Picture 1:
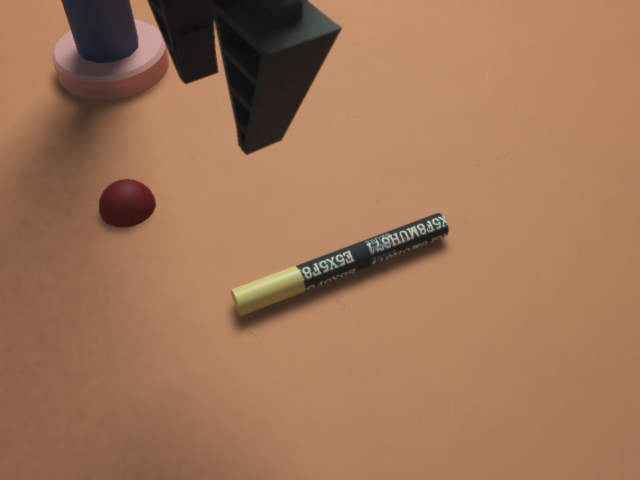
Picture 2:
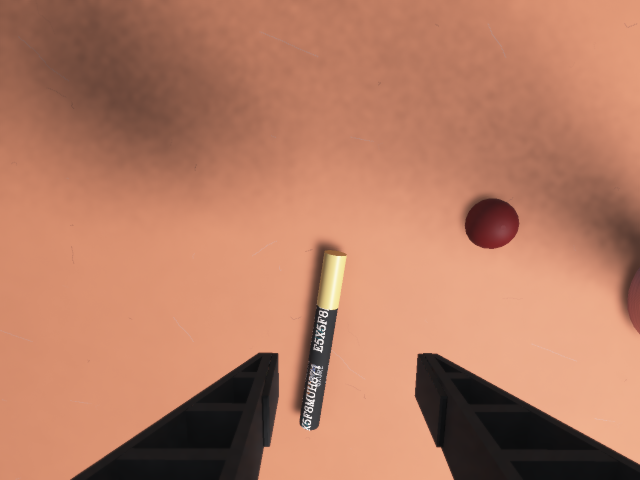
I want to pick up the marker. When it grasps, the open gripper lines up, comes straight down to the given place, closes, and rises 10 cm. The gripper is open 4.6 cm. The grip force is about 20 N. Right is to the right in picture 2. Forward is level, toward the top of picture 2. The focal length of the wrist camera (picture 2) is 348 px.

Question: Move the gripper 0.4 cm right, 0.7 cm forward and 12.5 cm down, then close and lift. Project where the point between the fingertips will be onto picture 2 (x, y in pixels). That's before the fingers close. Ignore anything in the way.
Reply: (339, 260)

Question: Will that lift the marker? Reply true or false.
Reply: false

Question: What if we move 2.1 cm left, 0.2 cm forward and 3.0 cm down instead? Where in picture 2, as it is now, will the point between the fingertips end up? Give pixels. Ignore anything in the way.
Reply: (292, 328)

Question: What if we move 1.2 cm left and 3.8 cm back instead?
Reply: (312, 470)

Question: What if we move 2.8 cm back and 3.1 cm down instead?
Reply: (340, 391)
